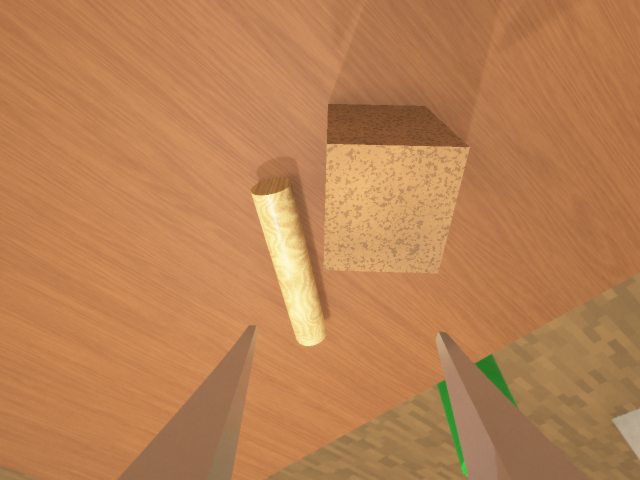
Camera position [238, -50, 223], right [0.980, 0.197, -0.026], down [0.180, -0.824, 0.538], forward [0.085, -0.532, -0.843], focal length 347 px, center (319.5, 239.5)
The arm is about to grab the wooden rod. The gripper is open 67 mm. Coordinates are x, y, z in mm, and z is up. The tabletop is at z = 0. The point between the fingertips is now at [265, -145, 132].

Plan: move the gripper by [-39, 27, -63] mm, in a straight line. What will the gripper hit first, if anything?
The box

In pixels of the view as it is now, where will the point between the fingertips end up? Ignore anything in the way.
[276, 180]

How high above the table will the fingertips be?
69 mm

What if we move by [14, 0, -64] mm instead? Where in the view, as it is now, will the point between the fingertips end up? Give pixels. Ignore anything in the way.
[368, 245]

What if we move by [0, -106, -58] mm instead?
[306, 373]

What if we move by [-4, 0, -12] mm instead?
[336, 308]

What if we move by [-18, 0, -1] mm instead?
[299, 323]

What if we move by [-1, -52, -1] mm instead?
[317, 408]

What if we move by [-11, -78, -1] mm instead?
[287, 435]

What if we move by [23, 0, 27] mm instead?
[421, 408]

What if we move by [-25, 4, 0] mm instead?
[280, 313]
